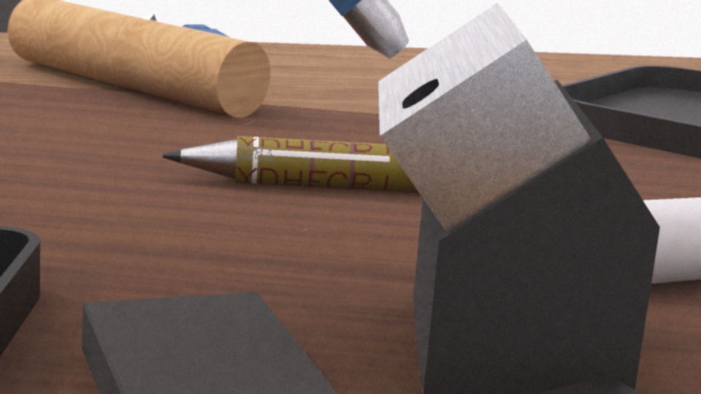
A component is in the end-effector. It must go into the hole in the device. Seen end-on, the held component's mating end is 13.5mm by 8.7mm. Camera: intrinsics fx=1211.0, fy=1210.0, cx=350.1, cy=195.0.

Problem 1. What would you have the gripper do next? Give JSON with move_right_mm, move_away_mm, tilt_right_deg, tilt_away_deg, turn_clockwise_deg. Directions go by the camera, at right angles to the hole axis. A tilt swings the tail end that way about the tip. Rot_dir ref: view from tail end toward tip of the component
{"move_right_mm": -1.5, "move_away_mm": -9.1, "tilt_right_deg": 6, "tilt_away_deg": -2, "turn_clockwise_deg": -4}

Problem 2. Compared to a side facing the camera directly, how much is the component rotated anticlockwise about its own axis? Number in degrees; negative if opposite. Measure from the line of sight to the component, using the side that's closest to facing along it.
-9

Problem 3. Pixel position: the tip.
(399, 49)

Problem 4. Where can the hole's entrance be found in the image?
(420, 93)

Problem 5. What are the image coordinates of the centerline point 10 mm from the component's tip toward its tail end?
(368, 12)

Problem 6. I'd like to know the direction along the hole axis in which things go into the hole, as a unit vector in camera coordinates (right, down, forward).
[0.56, 0.80, 0.22]

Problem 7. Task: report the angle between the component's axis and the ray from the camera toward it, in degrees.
84°

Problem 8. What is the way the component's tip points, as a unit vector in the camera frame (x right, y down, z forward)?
[0.64, 0.75, 0.17]

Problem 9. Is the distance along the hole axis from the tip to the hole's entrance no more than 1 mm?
No

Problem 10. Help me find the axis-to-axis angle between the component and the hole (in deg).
6°
